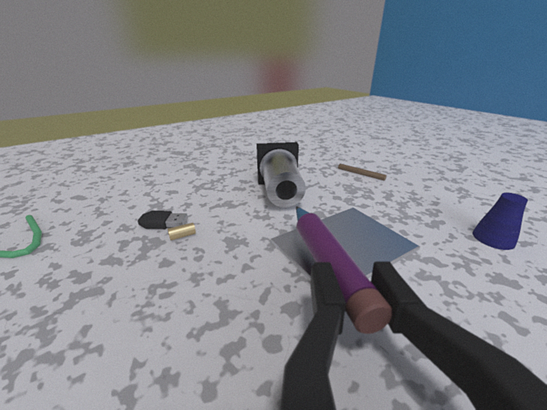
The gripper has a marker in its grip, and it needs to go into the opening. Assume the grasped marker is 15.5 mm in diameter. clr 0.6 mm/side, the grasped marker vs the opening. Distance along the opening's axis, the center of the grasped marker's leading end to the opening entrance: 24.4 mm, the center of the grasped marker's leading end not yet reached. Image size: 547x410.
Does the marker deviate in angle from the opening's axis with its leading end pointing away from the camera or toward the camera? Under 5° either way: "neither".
neither
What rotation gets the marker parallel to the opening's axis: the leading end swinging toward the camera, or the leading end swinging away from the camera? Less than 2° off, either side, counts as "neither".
neither
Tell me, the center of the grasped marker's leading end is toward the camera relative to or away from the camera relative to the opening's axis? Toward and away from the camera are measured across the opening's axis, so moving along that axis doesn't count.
away
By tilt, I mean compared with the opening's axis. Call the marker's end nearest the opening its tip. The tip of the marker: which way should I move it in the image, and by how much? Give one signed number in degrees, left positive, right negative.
-7.6°
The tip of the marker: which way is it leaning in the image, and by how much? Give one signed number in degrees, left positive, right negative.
7.6°
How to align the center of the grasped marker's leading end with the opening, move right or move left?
left
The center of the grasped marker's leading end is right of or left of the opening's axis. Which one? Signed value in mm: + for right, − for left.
3.0
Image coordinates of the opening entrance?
(286, 190)
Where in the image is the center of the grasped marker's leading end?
(296, 207)
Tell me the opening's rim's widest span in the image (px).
22
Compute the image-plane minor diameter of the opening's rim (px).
19
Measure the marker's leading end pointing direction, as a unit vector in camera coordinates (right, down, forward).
[-0.23, -0.43, 0.87]
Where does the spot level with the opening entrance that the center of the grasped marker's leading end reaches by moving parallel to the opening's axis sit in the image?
(290, 190)
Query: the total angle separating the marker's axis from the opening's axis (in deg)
7.7
